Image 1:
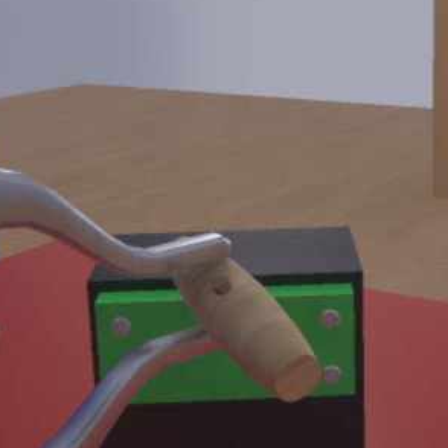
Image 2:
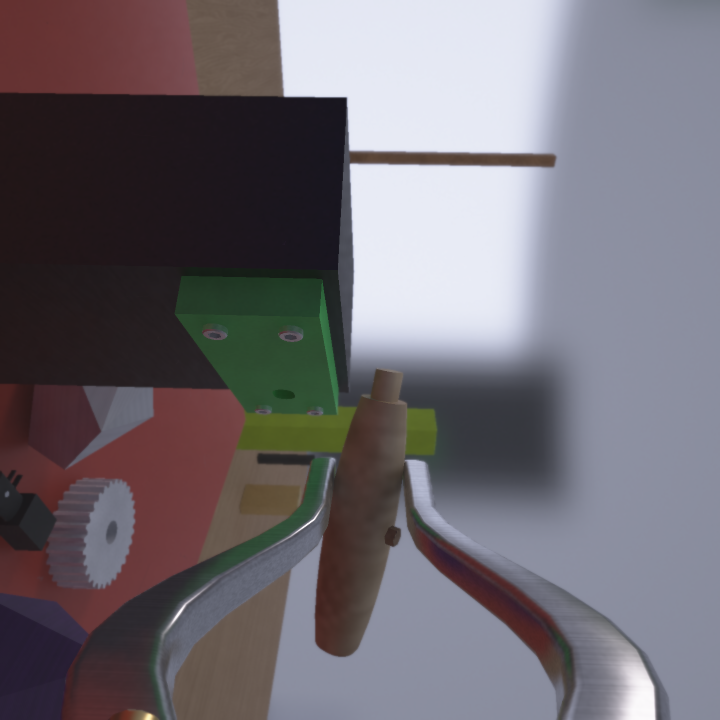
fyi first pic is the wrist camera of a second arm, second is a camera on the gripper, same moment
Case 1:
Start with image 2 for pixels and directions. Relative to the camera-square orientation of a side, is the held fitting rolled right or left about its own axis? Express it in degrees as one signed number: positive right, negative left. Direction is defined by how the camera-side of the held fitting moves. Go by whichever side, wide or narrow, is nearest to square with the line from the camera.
-25
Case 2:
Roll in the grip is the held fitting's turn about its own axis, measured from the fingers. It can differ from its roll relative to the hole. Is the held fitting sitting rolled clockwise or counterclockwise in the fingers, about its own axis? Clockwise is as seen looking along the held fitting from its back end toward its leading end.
counterclockwise
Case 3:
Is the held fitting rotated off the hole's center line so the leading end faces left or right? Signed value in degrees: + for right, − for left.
7
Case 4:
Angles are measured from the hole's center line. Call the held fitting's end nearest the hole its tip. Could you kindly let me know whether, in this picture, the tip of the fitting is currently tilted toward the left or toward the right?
The tip is tilted toward the right.
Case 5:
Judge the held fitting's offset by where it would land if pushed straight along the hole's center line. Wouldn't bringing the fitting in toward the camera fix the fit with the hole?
No
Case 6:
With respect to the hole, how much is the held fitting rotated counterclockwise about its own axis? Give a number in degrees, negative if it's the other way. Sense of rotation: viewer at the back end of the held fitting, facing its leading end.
25
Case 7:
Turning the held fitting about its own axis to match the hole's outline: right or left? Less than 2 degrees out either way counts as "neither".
right
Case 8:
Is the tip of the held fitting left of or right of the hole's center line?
right
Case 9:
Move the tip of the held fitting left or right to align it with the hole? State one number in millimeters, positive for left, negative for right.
23
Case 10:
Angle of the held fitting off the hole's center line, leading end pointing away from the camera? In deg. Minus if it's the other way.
-26
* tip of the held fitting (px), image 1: (177, 248)
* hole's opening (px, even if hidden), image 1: (282, 346)
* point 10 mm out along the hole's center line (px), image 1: (283, 363)
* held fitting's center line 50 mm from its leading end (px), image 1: (279, 358)
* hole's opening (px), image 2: (283, 394)
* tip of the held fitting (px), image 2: (389, 370)
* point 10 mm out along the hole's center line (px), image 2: (280, 435)
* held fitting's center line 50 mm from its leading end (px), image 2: (343, 608)
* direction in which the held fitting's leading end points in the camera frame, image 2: [0.19, -0.98, -0.06]
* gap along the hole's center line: 2 mm
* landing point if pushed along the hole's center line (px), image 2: (389, 362)
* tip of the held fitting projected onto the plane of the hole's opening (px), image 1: (178, 246)
